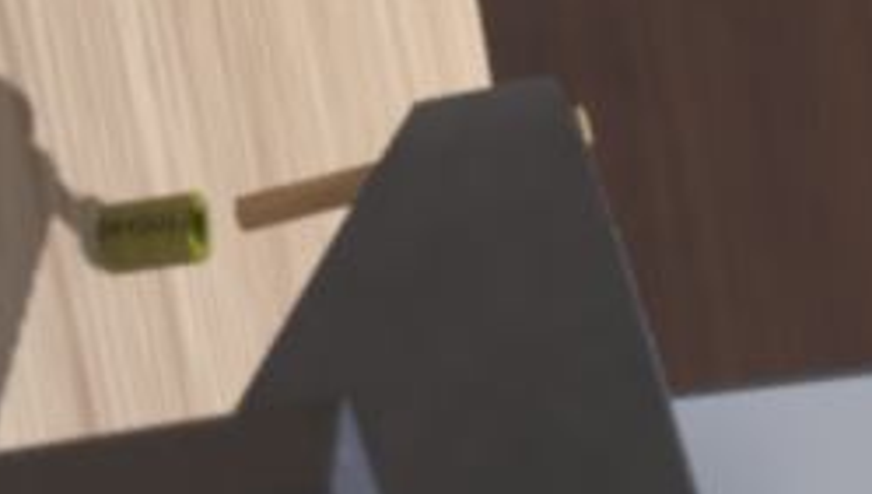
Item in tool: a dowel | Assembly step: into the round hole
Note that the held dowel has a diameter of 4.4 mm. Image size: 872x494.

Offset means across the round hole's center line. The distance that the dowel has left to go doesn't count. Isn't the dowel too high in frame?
Yes
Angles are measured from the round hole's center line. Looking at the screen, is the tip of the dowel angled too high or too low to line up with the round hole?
Too low
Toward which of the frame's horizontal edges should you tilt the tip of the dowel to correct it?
Toward the top edge
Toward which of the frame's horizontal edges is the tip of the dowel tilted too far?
Toward the bottom edge
